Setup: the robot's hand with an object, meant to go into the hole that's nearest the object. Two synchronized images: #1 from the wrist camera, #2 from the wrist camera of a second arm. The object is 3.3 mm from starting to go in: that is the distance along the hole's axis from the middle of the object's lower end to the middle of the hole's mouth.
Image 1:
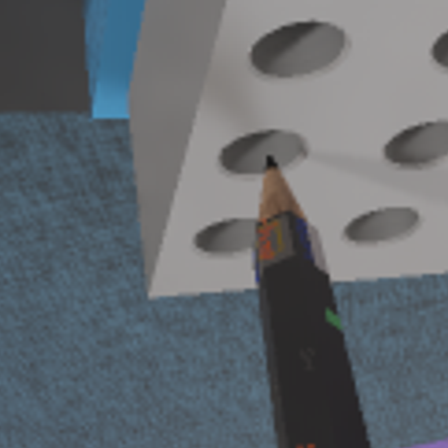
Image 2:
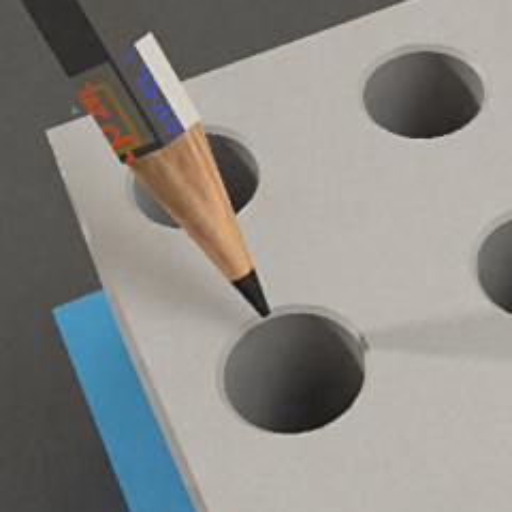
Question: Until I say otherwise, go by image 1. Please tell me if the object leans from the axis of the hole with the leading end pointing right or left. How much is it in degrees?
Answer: 1 degree right
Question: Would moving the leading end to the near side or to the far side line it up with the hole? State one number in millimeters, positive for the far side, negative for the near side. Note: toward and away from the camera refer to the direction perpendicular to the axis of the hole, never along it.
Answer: 5.5
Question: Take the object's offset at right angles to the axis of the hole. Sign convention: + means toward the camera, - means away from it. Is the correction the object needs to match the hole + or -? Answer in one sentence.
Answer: The correction is -.
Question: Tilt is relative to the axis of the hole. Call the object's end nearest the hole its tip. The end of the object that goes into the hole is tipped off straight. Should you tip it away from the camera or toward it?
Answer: toward
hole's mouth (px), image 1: (262, 156)
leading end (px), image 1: (269, 157)
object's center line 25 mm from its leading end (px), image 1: (286, 250)
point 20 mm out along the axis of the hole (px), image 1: (288, 277)
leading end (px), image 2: (266, 314)
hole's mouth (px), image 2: (293, 367)
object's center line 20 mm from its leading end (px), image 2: (174, 163)
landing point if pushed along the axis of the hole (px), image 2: (269, 331)
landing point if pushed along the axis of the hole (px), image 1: (265, 139)
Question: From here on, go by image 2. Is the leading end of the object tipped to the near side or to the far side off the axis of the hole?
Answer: near side
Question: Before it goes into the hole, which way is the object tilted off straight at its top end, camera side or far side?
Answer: Far side
